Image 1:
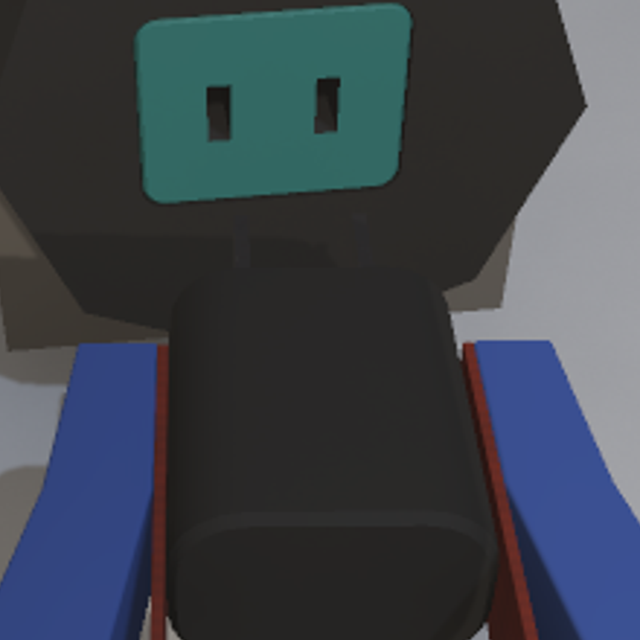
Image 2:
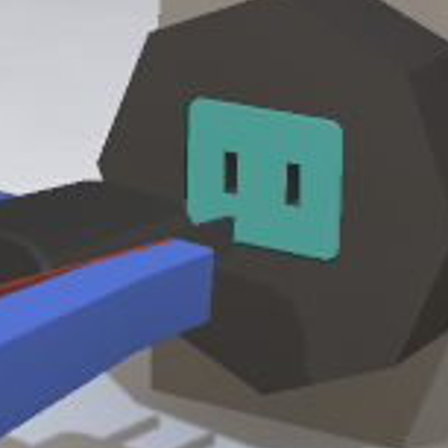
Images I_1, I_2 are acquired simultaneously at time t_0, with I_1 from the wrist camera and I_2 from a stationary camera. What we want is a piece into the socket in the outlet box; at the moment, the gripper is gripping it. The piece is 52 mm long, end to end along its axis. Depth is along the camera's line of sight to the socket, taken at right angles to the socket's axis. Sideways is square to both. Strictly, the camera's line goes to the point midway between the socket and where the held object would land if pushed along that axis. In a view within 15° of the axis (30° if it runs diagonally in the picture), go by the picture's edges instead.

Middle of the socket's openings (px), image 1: (273, 109)
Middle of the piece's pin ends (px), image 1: (298, 236)
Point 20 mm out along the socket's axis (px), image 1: (299, 215)
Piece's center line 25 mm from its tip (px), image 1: (312, 385)
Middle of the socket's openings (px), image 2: (261, 178)
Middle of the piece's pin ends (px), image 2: (201, 226)
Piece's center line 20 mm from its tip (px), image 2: (122, 248)
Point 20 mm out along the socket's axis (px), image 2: (199, 207)
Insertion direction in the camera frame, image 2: [0.45, -0.12, 0.89]
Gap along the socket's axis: 19.3 mm
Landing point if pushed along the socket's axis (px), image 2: (261, 198)
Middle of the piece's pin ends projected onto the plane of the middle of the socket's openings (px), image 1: (273, 134)

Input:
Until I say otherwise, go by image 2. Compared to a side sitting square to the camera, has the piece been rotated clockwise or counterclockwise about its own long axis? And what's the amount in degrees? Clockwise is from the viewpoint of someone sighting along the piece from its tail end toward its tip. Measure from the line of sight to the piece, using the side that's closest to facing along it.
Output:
24° clockwise

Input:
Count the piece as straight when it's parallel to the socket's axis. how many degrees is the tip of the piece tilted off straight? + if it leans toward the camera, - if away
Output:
+3°

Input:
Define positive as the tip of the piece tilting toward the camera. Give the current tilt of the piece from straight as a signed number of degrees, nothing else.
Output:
3

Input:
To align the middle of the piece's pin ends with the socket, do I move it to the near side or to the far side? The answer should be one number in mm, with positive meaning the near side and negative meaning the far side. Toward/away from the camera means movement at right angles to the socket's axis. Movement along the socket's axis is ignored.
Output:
1.7

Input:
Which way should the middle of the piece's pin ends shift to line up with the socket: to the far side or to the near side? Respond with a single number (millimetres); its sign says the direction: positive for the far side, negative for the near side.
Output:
-1.7

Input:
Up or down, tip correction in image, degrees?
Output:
Up 6°

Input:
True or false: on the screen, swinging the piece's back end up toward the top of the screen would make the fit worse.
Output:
True
